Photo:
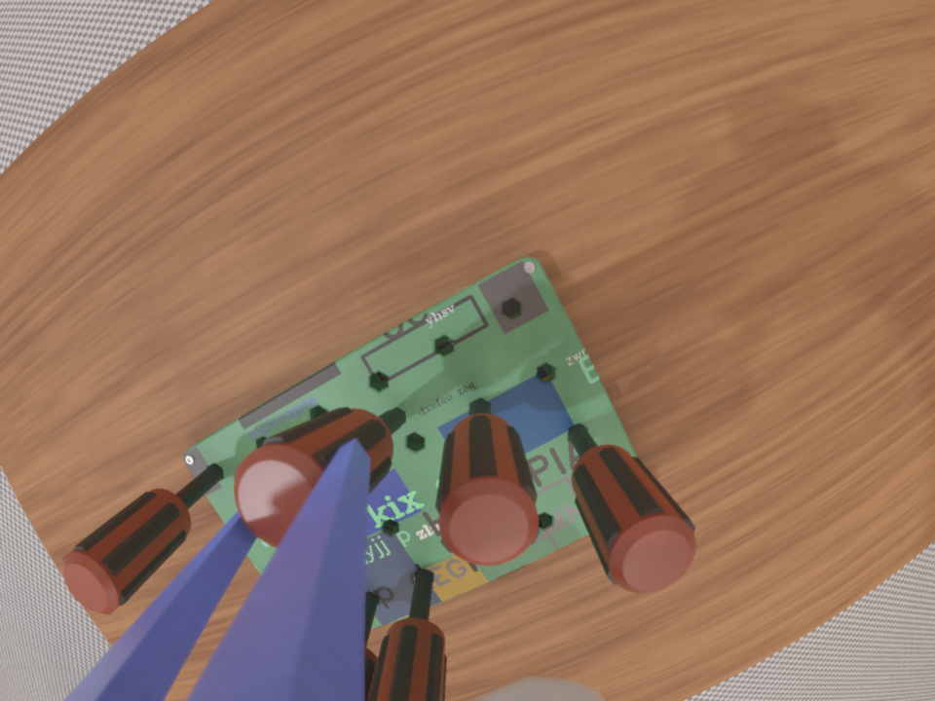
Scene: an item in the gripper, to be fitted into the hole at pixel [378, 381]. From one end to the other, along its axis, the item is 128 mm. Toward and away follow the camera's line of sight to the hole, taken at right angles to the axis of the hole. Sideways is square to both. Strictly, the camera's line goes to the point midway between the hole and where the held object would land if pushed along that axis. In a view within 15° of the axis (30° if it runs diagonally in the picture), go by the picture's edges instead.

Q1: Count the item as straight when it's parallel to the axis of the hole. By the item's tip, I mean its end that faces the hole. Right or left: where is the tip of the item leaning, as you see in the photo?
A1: right

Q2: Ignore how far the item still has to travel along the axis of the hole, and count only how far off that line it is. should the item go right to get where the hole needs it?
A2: no

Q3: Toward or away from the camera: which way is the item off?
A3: Away from the camera

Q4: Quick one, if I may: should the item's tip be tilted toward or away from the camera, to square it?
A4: Toward

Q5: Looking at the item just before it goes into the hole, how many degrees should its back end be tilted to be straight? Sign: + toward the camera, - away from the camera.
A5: -3°
